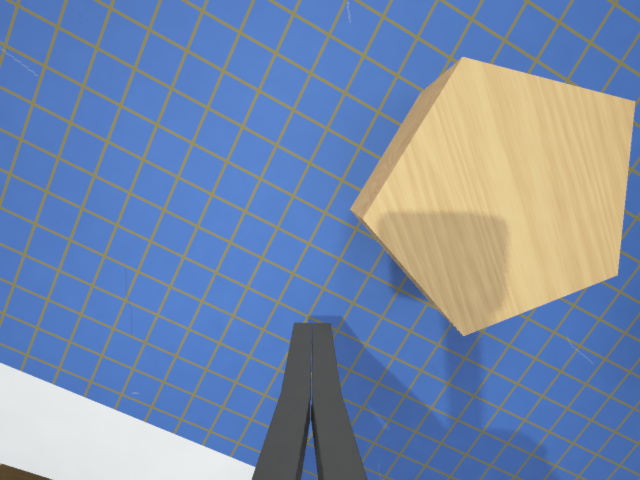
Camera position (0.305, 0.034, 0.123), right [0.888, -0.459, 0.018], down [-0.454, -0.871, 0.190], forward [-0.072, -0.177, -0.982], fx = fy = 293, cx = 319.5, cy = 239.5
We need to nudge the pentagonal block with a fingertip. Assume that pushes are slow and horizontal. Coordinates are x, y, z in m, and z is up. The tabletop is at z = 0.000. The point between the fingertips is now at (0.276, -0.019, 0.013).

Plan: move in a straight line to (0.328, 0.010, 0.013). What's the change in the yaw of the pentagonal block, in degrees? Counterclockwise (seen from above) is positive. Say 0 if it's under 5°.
-16

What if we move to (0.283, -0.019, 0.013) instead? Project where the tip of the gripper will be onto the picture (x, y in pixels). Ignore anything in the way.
(330, 328)

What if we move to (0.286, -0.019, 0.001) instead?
(333, 311)
